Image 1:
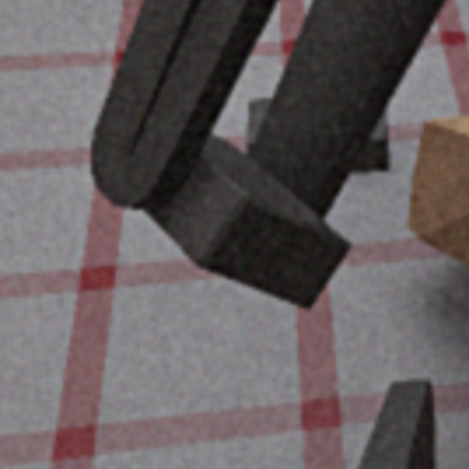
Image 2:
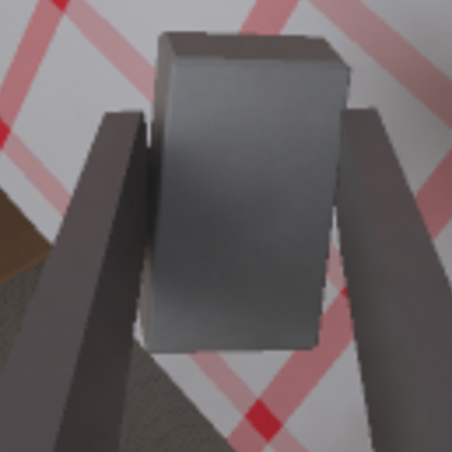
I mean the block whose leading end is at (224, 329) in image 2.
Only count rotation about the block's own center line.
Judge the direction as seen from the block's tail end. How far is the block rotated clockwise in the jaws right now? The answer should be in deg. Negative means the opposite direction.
-11

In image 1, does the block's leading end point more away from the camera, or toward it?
toward
